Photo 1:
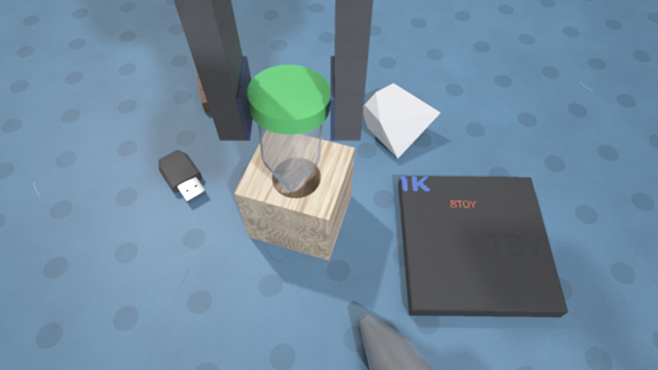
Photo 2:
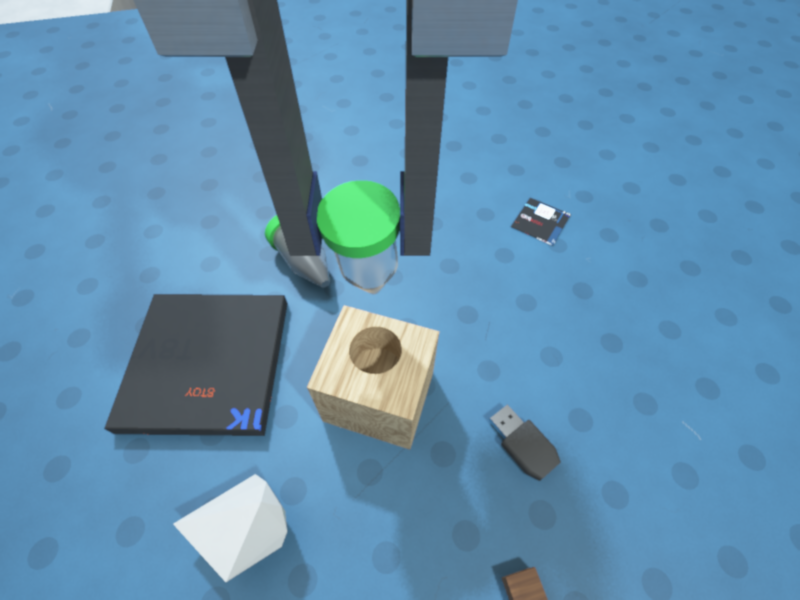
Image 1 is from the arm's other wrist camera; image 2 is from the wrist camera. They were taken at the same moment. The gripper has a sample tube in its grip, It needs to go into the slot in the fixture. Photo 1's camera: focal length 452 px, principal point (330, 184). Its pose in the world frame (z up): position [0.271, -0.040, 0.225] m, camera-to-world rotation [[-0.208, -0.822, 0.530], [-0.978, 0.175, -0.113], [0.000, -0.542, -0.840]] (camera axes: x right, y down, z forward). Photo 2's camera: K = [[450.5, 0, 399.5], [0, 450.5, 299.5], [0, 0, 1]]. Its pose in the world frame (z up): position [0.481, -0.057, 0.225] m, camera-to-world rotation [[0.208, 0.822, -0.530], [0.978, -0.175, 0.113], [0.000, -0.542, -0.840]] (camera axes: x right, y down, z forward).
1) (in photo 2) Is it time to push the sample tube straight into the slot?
No. Swing the sample tube's tail end 3 degrees right and 5 degrees to the far side, pivoting on its lower end. Move the sample tube 1.8 mm left and 18.3 mm to the near side. Then push it straight in.
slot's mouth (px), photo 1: (296, 177)
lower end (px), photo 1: (292, 186)
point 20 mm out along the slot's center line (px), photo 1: (293, 152)
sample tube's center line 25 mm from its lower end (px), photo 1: (291, 145)
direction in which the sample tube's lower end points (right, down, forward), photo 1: [-0.05, 0.61, 0.79]
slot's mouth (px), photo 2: (375, 349)
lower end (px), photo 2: (374, 288)
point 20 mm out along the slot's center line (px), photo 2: (373, 327)
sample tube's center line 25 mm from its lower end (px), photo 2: (367, 256)
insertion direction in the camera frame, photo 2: [0.00, 0.54, 0.84]
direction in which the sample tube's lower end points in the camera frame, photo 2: [0.05, 0.46, 0.88]
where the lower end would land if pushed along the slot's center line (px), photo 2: (376, 313)
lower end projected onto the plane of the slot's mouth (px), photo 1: (295, 211)
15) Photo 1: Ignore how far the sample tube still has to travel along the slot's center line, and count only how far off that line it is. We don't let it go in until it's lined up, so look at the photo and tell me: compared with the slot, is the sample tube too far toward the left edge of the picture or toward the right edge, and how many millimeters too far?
Toward the left edge, 2.4 mm
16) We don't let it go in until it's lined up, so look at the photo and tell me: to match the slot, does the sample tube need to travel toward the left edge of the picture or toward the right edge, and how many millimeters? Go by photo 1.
Toward the right edge, 2.4 mm
